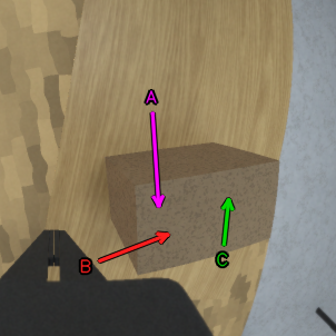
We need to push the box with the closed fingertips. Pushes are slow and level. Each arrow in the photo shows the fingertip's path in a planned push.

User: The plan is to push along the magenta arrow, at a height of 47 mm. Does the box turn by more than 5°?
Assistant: Yes
